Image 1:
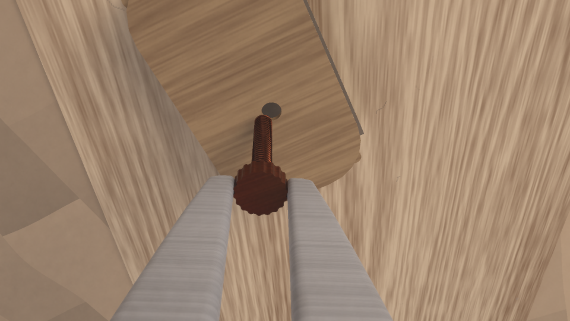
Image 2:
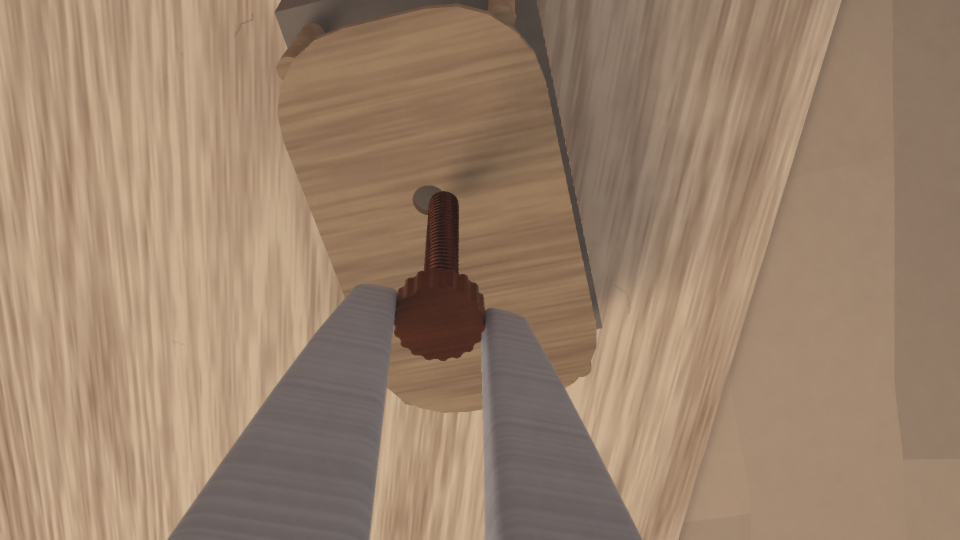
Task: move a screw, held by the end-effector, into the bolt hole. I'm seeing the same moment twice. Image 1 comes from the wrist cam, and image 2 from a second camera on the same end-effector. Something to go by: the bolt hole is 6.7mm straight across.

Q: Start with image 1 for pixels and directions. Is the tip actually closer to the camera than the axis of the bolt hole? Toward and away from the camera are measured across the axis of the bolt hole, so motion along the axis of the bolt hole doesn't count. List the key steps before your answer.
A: Image 1: tip at [263, 122], bolt hole at [271, 111]
Image 2: tip at [443, 203], bolt hole at [429, 200]
Let g be the gap along the axis, d the offset away from image 1's camera, and s the offset to the right in image 1
s ≈ -2.9 mm
In image 1 it looks 3.2 mm out along the axis: 0.46 g + 0.89 d + 0.02 s = 3.2
In image 2 it looks 0.2 mm out along the axis: 0.47 g - 0.88 d + 0.03 s = 0.2
Solving: g = 3.8 mm, d = 1.7 mm
Final answer: No
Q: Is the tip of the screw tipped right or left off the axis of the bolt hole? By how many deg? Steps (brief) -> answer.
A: Tip at [263, 122]
30 mm back along its center line: [261, 173]
If it were straight, that would be at [266, 173]
The difference has a component of 5.0 px left
At about 3.62 px/mm, that's 5.0 / 3.62 = 1.4 mm
Its tail end leans asin(1.4 / 30) = 3° that way, so its tip points right
Final answer: 3° right
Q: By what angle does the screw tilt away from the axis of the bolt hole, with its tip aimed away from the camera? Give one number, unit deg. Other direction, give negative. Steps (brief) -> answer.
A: If it were straight, the screw would be seen about 28° from end-on
It's seen about 28° from end-on
Its tail end leans 28 - 28 = 0°
Final answer: 0
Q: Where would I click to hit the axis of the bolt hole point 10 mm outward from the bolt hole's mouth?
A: [272, 126]
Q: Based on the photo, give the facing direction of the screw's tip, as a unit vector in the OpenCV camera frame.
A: [-0.02, -0.54, 0.84]
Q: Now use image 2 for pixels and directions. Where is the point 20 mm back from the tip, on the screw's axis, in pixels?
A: [441, 258]
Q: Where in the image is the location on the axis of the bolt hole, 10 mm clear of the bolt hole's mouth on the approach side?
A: [425, 224]
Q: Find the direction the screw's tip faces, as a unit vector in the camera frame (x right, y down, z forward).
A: [-0.02, -0.54, 0.84]
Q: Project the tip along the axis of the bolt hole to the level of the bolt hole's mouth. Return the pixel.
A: [445, 194]
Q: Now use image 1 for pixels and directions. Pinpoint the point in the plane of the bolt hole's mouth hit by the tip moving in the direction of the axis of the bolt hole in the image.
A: [263, 116]
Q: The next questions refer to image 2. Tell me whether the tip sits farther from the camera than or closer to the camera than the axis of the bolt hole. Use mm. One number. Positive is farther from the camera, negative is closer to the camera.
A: -1.8
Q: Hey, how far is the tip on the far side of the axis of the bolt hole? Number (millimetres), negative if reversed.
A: -1.8
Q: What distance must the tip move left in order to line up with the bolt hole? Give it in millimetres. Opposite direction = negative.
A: +2.9
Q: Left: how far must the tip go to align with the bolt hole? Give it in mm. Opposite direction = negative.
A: +2.9
